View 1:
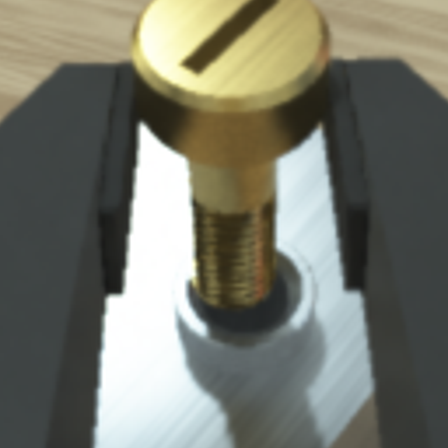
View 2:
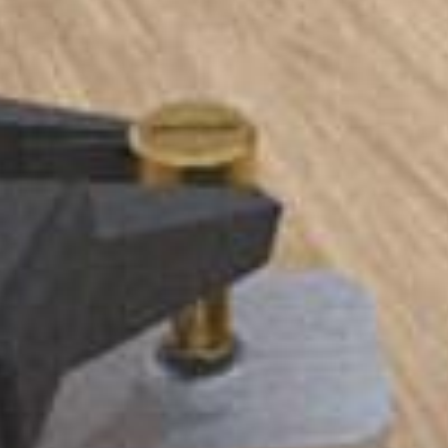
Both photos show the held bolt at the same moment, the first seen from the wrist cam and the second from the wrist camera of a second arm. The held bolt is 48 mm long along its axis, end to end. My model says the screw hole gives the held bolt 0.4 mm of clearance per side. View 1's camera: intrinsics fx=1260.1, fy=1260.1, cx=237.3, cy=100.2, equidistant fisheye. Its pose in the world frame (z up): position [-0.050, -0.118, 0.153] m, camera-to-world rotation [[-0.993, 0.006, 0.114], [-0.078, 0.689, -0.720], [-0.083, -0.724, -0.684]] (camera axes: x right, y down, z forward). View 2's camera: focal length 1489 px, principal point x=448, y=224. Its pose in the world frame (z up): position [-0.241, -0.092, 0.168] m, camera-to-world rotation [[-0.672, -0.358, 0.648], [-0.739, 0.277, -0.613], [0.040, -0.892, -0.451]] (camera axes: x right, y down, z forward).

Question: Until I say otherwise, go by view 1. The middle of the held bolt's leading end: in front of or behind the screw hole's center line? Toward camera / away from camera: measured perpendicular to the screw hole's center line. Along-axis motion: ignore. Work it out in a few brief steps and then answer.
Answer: View 1: tip at x=233, y=277, screw hole at x=244, y=287
View 2: tip at x=201, y=342, screw hole at x=200, y=350
Let g be the gap along the axis, d the offset away from view 1's camera, and s the offset to the right in view 1
s ≈ -1.5 mm
In view 1 it looks 1.5 mm out along the axis: 0.57 g + 0.82 d + 0.01 s = 1.5
In view 2 it looks 0.3 mm across the axis (right is positive): 0.79 d + 0.61 s = 0.3
Solving: g = 0.4 mm, d = 1.5 mm
Answer: behind
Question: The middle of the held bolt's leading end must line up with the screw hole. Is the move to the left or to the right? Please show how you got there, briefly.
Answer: Tip at x=233, y=277, screw hole at x=244, y=287
Gap along the axis ≈ 0.4 mm
Pushed straight in, it lands at x=233, y=279
Its miss has a component of 10.8 px to the left
Scale that way ≈ 7.1 px/mm
Offset = 10.8 / 7.1 = 1.5 mm
Answer: right
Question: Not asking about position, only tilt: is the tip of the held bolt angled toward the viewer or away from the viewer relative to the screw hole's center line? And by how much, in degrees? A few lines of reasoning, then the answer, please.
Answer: Tip at x=233, y=277
30 mm back along its center line: x=231, y=135
If it were straight, that would be at x=230, y=135
The difference has a component of 0.0 px away from the viewer
At about 6.07 px/mm, that's 0.0 / 6.07 = 0.0 mm
Its tail end leans asin(0.0 / 30) = 0° that way
Answer: 0 degrees
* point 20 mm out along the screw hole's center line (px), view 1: x=243, y=198
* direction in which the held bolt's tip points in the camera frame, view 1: [0.00, 0.69, 0.73]
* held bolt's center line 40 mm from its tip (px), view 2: x=195, y=164
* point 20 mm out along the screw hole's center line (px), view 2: x=196, y=264
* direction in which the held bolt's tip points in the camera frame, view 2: [-0.06, 0.84, 0.53]
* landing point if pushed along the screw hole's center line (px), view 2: x=201, y=343
